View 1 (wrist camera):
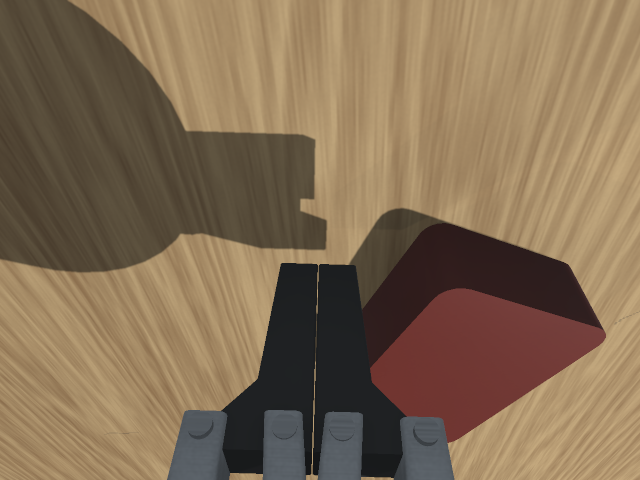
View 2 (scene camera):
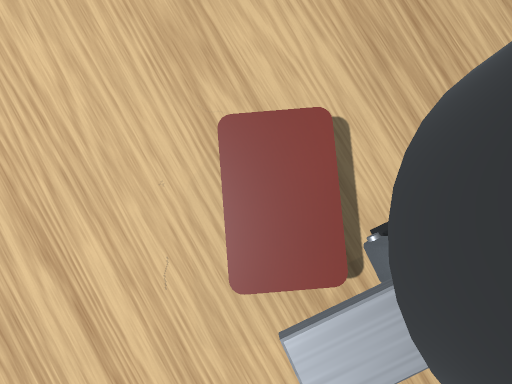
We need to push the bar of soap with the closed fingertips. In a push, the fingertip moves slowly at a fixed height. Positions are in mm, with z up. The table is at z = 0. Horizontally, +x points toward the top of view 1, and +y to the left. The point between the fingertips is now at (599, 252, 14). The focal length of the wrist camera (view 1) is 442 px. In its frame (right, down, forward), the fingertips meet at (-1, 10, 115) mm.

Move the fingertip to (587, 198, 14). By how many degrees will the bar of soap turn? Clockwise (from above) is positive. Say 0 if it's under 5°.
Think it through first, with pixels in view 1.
The push goes from (317, 279) to (510, 310).
In view 1, it goes mostly right.
The center of mass is at (441, 350). Projected to the push's height, it's at (442, 356).
The push's line passes above the center of mass.
Pushing right, above the center of mass, turns it clockwise.
Answer: 41

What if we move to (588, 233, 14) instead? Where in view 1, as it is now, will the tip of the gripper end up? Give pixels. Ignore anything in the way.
(386, 305)
